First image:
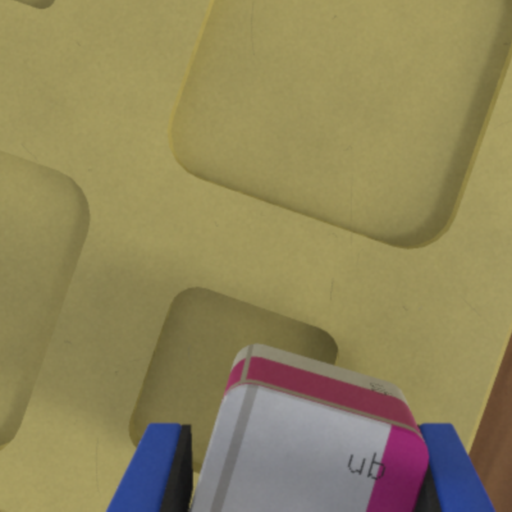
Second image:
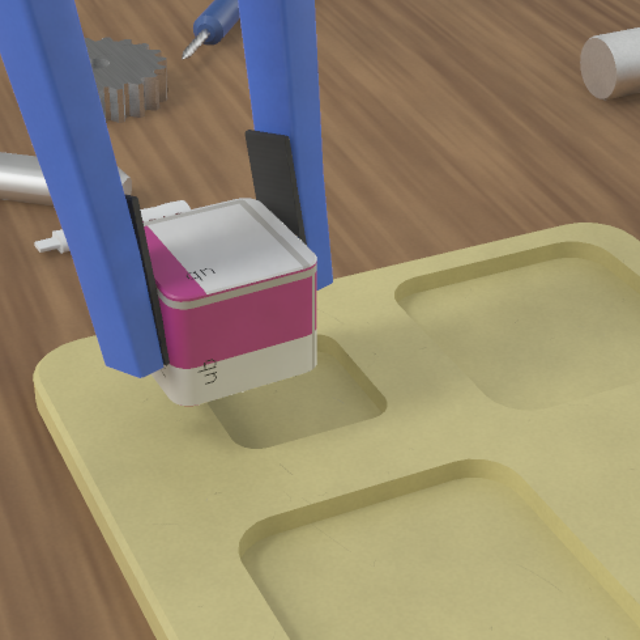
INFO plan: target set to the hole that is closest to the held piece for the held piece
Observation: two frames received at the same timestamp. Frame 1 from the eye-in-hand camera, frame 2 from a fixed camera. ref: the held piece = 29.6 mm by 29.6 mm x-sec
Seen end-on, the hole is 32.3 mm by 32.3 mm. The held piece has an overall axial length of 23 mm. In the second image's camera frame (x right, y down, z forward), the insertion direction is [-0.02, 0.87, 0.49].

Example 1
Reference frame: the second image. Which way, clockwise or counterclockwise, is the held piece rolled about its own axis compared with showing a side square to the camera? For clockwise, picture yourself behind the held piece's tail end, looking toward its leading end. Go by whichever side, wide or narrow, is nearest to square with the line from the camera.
Counterclockwise
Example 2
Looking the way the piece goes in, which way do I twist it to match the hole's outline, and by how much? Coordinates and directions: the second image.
Clockwise, 3°
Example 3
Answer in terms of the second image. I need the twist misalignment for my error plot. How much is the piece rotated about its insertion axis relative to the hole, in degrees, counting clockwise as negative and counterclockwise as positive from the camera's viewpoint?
3°
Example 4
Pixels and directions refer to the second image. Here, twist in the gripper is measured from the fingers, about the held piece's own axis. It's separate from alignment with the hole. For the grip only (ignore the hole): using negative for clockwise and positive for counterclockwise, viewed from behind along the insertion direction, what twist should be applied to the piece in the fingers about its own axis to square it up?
17°
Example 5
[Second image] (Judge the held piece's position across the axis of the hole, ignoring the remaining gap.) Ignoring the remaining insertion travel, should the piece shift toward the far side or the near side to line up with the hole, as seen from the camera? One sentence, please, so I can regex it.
It should shift toward the far side.
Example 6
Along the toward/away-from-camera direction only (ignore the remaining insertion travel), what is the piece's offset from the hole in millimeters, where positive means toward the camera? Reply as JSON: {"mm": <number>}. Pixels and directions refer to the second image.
{"mm": 3.8}
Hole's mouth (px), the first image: x=233, y=392
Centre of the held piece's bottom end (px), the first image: x=300, y=447
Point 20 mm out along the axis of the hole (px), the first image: x=222, y=431
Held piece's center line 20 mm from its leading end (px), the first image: x=301, y=501
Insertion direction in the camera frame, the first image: [0.00, -0.01, 1.00]
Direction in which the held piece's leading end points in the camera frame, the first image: [0.00, -0.01, 1.00]
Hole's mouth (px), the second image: x=287, y=388
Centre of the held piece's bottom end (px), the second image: x=219, y=350
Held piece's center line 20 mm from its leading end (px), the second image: x=216, y=259
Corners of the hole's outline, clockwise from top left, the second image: x=181, y=365, x=326, y=329, x=397, y=411, x=242, y=454
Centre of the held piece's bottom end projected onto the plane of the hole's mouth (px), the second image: x=221, y=401
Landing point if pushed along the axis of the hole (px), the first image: x=300, y=423
